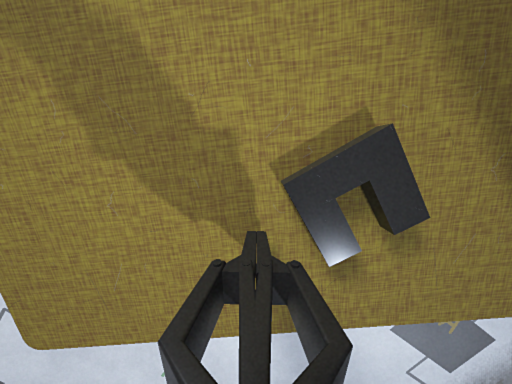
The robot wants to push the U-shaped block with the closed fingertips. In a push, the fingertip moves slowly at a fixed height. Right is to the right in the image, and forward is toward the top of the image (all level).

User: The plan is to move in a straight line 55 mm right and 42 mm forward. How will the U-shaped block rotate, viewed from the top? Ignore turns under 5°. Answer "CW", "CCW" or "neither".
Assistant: CW
